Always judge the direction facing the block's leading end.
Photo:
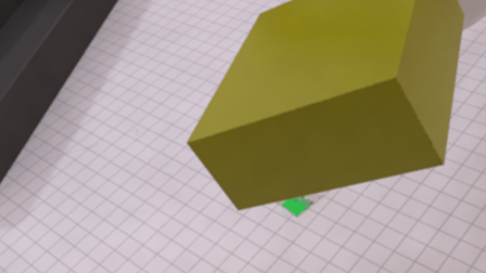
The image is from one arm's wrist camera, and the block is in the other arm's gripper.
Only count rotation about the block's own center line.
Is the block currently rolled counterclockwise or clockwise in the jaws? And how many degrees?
clockwise, 25.6°
